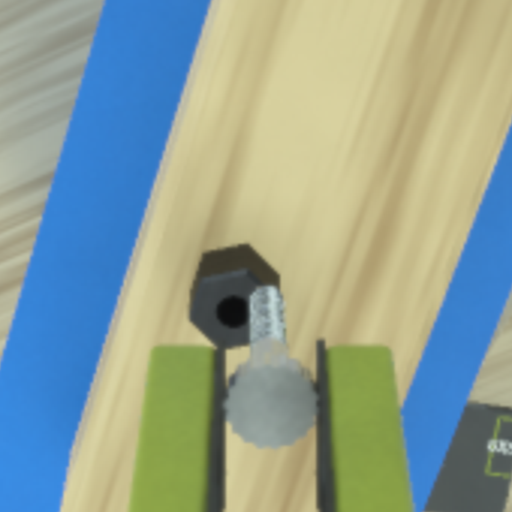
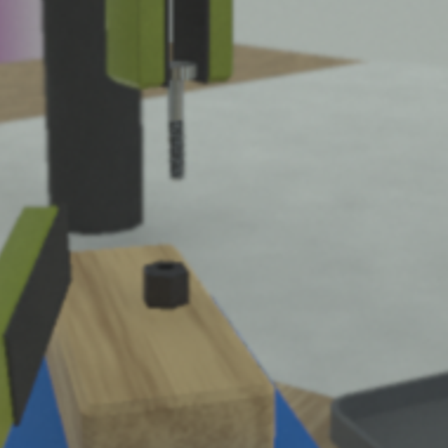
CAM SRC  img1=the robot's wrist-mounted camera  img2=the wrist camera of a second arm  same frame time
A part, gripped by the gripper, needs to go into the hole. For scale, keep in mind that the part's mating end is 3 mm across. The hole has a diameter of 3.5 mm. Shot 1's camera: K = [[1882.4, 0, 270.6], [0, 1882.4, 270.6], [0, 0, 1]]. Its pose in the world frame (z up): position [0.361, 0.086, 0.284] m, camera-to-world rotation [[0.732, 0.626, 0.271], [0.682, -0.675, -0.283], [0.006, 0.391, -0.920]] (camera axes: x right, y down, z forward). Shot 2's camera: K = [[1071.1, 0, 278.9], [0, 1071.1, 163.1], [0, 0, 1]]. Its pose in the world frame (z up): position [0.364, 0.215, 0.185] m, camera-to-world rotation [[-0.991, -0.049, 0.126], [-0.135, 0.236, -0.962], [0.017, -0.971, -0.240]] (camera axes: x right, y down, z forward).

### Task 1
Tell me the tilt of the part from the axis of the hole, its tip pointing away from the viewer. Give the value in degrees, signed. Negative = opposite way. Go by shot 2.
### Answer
1
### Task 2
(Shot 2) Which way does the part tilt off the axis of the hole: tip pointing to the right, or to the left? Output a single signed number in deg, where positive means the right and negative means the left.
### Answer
1
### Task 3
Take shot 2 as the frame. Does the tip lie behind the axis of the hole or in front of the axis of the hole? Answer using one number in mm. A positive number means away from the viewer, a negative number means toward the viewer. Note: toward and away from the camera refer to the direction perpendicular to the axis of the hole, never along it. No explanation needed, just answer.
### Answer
-10
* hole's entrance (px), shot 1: (233, 312)
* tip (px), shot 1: (266, 301)
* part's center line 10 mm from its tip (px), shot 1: (268, 351)
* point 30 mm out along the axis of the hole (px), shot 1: (229, 462)
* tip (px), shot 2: (177, 178)
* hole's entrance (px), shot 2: (165, 266)
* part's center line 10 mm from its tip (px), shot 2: (176, 121)
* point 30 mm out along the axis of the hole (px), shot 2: (164, 109)
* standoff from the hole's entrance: 20 mm
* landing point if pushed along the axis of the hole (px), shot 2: (177, 285)
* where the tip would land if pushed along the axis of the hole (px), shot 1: (265, 216)
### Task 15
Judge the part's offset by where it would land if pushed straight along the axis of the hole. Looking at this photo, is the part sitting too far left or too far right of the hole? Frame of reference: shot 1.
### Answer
It's sitting too far right.
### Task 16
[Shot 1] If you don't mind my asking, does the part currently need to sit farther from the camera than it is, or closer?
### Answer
farther
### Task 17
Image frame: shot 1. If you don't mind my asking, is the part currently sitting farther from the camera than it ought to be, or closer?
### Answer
closer
